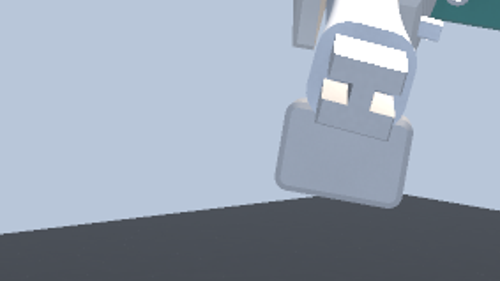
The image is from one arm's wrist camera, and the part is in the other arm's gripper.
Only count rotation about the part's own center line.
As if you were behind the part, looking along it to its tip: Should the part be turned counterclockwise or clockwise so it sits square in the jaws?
clockwise

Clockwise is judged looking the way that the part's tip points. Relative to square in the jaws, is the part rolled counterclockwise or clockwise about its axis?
counterclockwise

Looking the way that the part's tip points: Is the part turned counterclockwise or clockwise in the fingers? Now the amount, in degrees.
5.6 deg counterclockwise
